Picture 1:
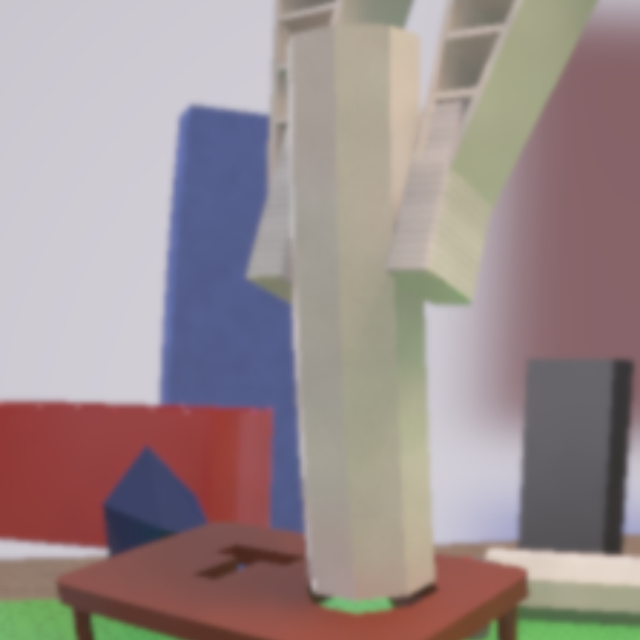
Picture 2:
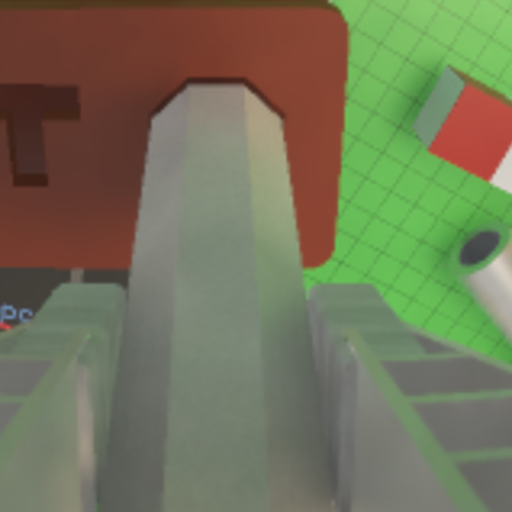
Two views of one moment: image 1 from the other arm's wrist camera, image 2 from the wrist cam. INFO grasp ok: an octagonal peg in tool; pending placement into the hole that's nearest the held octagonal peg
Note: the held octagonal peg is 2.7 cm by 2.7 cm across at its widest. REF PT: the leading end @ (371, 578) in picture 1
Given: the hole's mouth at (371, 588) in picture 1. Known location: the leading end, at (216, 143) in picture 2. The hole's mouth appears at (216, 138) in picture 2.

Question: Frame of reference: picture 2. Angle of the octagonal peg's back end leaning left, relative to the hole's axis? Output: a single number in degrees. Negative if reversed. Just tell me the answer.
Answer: 0
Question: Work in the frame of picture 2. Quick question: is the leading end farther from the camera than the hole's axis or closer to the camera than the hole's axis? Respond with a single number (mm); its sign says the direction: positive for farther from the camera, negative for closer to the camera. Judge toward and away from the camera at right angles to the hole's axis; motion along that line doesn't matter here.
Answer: 0
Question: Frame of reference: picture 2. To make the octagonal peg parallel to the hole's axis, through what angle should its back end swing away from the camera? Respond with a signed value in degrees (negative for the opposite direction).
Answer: 0
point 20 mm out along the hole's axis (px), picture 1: (366, 503)
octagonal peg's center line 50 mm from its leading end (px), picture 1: (359, 356)
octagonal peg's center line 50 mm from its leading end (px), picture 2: (216, 285)
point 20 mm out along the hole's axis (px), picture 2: (216, 185)
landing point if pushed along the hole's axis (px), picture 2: (216, 138)
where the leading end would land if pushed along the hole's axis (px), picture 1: (371, 588)
